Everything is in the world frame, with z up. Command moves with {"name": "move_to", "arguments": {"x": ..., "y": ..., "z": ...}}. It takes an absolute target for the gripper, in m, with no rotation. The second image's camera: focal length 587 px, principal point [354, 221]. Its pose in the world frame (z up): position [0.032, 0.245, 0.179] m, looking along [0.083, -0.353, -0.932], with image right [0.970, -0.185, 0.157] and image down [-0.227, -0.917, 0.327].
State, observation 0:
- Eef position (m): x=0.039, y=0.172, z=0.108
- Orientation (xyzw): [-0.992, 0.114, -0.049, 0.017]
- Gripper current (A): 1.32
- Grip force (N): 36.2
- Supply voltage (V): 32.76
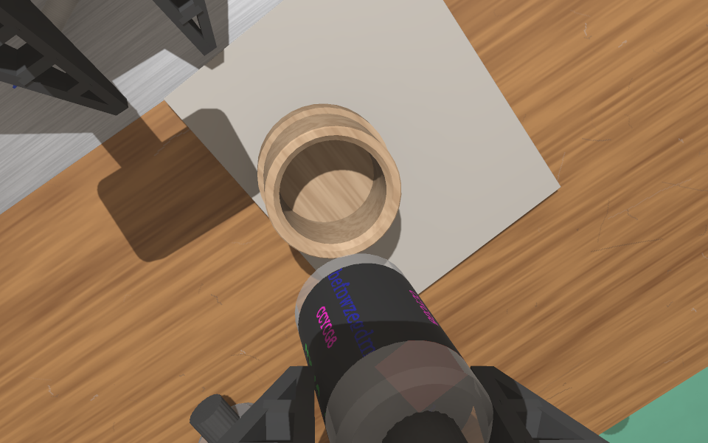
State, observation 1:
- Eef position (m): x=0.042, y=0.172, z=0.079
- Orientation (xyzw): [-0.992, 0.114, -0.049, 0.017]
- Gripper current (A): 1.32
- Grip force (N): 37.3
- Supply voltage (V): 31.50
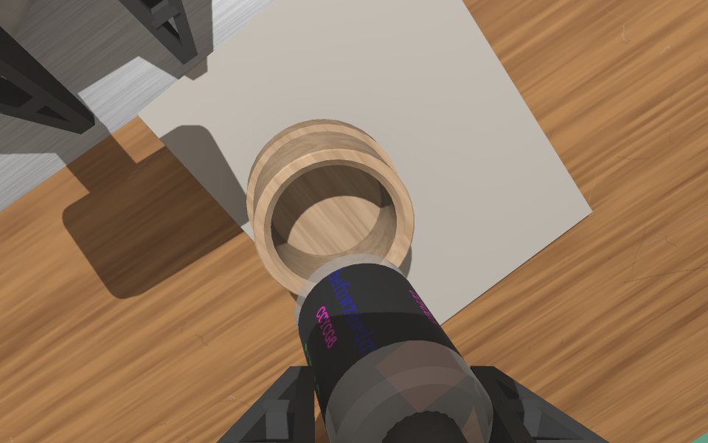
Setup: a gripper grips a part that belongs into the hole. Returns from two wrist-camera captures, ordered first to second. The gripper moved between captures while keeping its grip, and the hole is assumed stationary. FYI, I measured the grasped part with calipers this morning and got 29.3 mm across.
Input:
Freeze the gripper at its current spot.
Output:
{"name": "move_to", "arguments": {"x": 0.042, "y": 0.172, "z": 0.079}}
